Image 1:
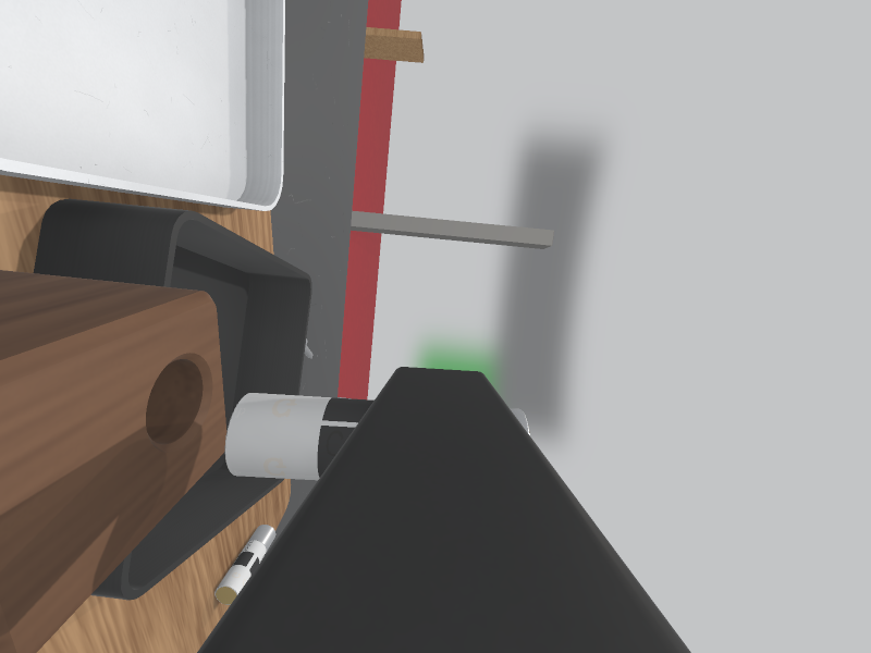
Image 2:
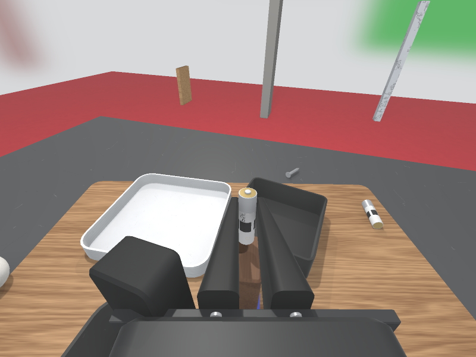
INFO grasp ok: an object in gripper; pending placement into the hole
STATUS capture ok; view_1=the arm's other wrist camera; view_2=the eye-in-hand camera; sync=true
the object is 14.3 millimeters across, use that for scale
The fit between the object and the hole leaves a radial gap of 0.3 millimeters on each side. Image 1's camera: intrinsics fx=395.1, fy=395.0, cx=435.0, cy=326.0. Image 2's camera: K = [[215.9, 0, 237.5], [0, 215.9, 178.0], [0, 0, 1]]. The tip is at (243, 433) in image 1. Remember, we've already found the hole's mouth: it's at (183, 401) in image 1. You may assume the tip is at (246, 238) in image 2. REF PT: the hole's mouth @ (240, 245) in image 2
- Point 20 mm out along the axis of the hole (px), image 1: (295, 414)
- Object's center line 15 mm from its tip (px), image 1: (327, 437)
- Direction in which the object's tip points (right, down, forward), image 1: [-1.00, -0.07, -0.03]
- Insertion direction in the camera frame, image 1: [-0.99, -0.10, 0.03]
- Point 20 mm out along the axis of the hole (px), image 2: (240, 231)
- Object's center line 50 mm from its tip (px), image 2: (247, 192)
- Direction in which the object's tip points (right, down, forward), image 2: [-0.01, 0.85, 0.52]
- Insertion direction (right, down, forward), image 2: [-0.02, 0.82, 0.58]
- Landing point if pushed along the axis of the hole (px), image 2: (245, 246)
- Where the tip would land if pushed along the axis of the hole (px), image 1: (185, 426)
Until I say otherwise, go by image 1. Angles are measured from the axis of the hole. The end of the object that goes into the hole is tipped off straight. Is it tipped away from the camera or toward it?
toward
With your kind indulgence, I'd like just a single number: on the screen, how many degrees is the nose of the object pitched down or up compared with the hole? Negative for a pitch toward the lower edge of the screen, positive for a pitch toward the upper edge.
-3°
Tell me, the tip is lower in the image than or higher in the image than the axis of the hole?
Lower
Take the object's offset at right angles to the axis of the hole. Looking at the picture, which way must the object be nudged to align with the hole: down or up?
Up
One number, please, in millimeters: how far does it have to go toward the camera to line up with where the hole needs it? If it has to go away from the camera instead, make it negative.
+2.6 mm
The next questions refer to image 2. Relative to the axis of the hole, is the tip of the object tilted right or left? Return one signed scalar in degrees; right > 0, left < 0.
1
